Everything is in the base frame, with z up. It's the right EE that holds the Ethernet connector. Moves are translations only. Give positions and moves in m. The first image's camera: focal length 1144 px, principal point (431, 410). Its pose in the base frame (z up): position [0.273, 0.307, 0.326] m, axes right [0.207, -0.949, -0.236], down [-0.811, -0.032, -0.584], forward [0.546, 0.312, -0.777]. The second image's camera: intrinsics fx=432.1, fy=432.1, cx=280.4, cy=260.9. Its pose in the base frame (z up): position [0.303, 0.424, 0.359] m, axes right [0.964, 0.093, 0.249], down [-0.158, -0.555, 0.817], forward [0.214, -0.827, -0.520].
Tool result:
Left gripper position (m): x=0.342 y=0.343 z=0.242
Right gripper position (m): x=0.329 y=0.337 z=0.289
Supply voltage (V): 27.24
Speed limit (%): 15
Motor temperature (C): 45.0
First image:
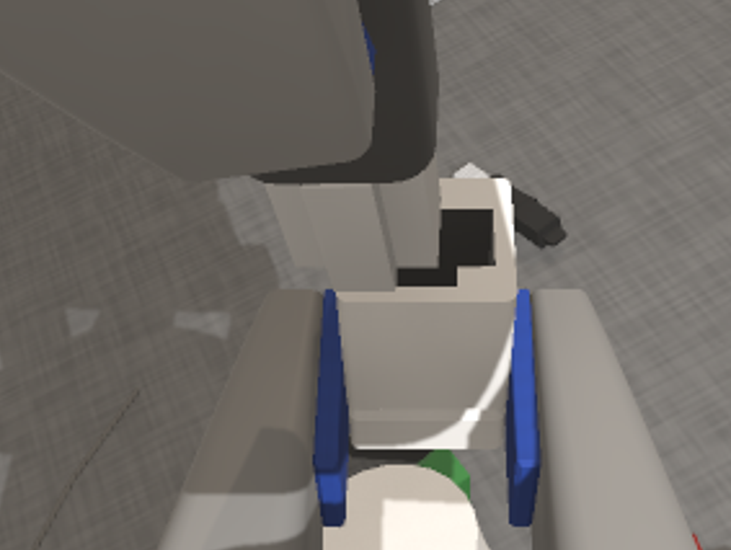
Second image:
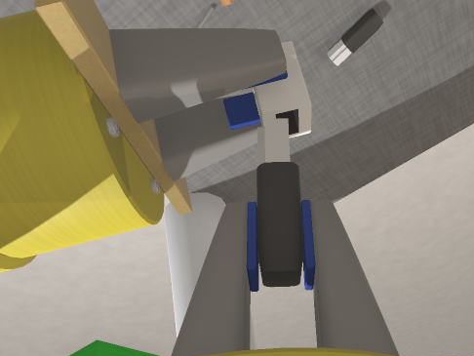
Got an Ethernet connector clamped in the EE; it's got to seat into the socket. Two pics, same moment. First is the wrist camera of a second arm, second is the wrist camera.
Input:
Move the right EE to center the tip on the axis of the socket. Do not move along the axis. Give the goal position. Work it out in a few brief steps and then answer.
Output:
Now at x=0.329 y=0.337 z=0.289
Move by x=0.005 y=-0.004 z=-0.001
x: 0.329 + 0.005 = 0.334
y: 0.337 - 0.004 = 0.333
z: 0.289 - 0.001 = 0.288
Answer: x=0.334 y=0.333 z=0.288

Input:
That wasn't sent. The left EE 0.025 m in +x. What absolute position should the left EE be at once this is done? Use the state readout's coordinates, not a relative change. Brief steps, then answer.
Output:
Now at x=0.342 y=0.343 z=0.242
Move by x=0.025 y=0.000 z=0.000
x: 0.342 + 0.025 = 0.367
y: 0.343 + 0.000 = 0.343
z: 0.242 + 0.000 = 0.242
Answer: x=0.367 y=0.343 z=0.242
